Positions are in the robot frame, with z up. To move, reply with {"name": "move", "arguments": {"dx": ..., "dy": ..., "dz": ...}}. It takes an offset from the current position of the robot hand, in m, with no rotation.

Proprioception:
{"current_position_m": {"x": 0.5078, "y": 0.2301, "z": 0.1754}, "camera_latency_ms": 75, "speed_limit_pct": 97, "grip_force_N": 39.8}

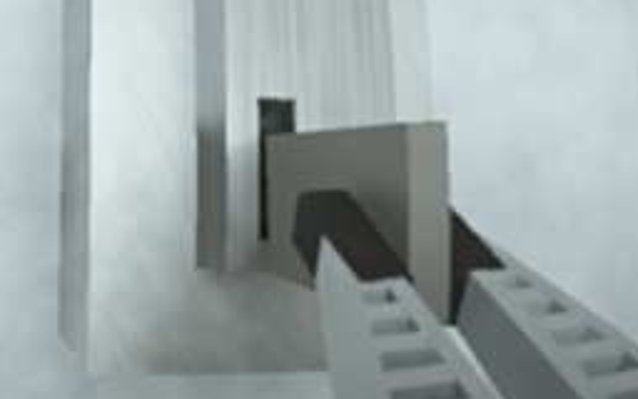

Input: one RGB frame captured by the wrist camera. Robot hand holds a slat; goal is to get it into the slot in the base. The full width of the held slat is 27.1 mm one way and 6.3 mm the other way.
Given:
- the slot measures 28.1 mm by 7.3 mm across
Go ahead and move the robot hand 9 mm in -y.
{"name": "move", "arguments": {"dx": 0.0000, "dy": -0.0090, "dz": 0.0000}}

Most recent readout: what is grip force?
39.8 N
